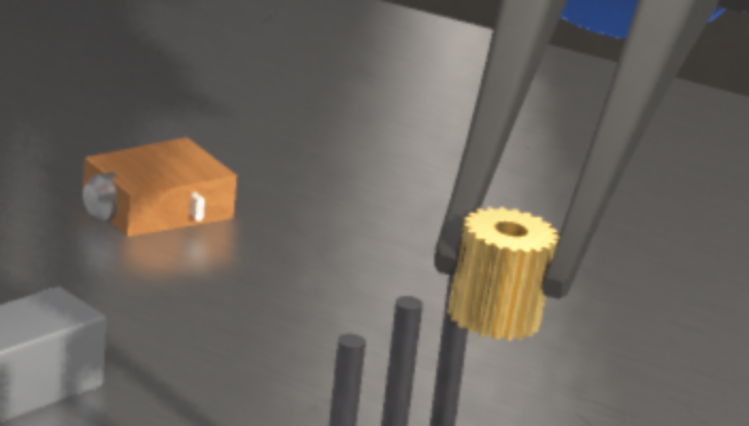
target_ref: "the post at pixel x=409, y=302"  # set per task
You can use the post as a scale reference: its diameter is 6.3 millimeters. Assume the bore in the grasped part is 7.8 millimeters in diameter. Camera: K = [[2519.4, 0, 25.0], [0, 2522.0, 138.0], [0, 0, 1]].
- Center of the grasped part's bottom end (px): [493, 317]
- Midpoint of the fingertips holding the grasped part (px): [498, 276]
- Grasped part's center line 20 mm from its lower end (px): [509, 239]
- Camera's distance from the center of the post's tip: 58.8 cm
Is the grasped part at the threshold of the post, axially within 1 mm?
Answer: Yes
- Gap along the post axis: 0.7 mm
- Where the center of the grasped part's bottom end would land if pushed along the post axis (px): [493, 319]
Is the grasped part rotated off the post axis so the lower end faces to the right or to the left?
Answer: Left
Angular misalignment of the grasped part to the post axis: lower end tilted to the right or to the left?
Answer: Left
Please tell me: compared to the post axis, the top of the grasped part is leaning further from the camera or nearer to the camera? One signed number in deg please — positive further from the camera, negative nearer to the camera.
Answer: 0
